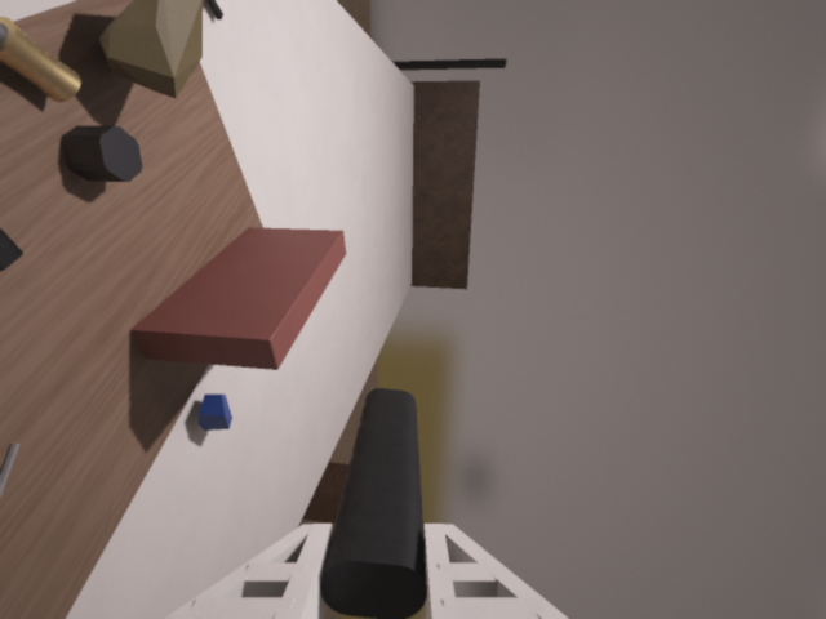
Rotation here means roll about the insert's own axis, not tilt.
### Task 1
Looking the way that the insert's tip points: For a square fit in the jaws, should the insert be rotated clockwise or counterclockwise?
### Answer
counterclockwise
